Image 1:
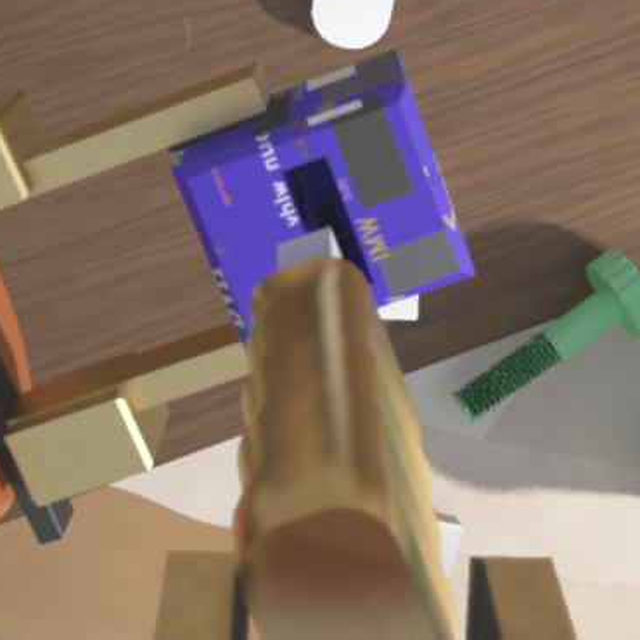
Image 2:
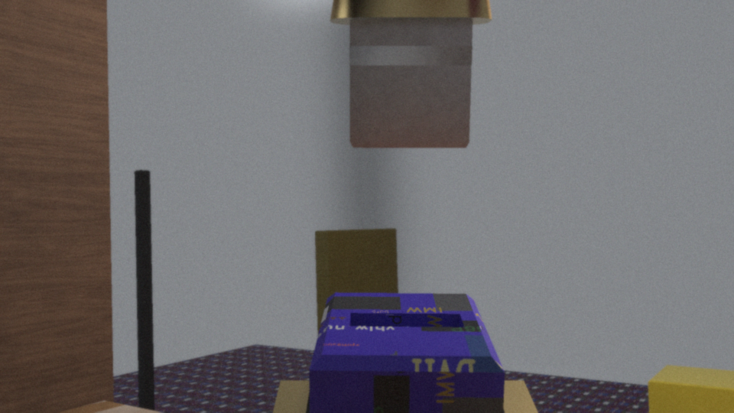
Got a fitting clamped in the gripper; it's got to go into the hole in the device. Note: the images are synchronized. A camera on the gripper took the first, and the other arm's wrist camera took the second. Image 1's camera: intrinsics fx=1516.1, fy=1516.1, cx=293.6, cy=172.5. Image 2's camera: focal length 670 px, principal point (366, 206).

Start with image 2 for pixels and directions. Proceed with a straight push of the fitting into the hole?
Yes. It's lined up and straight, so guide it straight in.
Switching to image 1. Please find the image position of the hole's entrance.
(327, 228)
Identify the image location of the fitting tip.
(332, 306)
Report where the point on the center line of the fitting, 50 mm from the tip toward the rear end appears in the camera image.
(341, 438)
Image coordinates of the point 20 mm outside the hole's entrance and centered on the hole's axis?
(329, 262)
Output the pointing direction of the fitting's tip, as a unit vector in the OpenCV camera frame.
[0.00, -0.26, 0.96]
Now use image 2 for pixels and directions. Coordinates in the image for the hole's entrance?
(405, 319)
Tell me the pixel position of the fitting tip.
(408, 146)
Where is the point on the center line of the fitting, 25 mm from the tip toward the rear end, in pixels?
(410, 34)
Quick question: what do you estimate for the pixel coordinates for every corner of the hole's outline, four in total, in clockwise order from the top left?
(350, 312), (459, 313), (464, 327), (348, 326)
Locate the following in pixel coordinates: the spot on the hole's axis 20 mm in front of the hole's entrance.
(406, 238)
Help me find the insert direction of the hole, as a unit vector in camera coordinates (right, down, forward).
[0.00, 0.98, 0.18]
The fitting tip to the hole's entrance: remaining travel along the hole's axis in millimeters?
41.7 mm
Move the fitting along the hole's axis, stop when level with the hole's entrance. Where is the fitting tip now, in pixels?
(406, 319)
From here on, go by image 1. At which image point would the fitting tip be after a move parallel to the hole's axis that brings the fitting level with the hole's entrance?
(328, 228)
